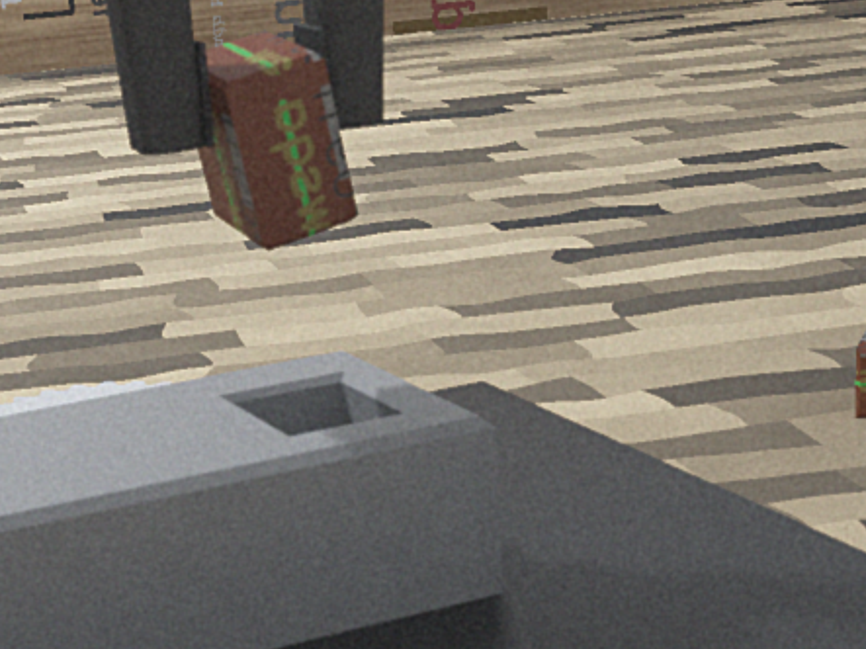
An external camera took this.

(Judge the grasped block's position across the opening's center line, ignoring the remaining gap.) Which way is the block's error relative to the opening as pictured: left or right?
Left

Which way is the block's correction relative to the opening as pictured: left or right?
Right

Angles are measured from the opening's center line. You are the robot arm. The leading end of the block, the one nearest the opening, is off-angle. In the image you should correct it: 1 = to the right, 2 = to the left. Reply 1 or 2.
2

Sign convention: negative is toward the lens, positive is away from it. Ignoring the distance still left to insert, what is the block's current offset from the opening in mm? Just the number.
6.9

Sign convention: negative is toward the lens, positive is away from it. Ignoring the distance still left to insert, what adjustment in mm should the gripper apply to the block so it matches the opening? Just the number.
-6.9

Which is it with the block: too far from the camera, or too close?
Too far from the camera, 6.9 mm.

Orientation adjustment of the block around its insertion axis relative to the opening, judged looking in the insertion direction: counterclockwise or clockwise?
counterclockwise

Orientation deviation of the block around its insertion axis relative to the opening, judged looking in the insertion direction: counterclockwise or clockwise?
clockwise

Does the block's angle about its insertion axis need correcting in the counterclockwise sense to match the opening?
Yes.

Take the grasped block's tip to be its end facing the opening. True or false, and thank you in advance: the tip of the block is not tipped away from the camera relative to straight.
False
